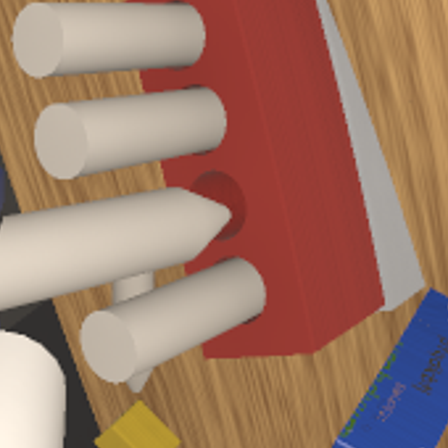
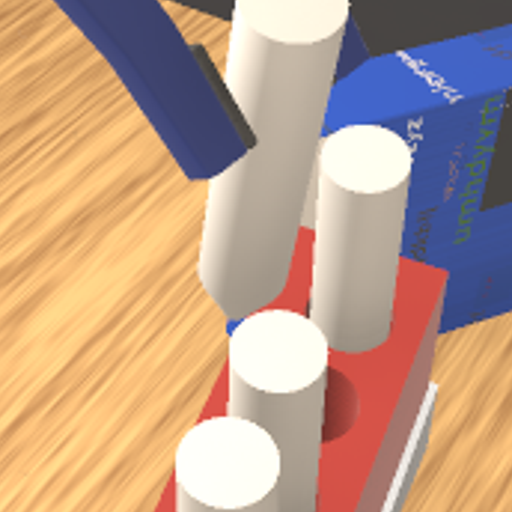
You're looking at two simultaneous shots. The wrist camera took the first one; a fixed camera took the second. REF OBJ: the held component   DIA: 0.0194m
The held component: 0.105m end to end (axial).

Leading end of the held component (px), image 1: (223, 214)
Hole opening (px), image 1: (216, 205)
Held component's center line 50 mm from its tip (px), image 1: (75, 247)
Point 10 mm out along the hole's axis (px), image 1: (197, 211)
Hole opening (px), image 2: (312, 402)
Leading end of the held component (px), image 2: (235, 311)
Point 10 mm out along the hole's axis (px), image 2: (314, 378)
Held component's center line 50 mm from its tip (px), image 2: (258, 184)
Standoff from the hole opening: 24.4 mm
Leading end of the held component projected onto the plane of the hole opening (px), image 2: (234, 371)
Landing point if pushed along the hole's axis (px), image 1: (271, 198)
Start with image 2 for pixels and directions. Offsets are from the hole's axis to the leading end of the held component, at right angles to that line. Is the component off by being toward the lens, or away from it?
Away from the lens, 7.3 mm.
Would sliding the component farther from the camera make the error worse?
Yes
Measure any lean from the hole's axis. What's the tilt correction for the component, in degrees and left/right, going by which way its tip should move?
5.4° right
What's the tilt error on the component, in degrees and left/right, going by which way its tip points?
5.4° left
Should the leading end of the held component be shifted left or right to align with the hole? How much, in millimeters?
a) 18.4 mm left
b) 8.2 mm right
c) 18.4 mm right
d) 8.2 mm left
c
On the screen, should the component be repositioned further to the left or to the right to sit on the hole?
It should be repositioned further to the right.
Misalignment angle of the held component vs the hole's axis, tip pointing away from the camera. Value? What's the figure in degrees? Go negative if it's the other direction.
4.7
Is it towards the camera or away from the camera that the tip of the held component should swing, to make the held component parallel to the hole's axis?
Towards
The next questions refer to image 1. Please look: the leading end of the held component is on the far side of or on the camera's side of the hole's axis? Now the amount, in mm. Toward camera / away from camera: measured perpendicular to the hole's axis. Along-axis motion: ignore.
Camera's side, 19.6 mm
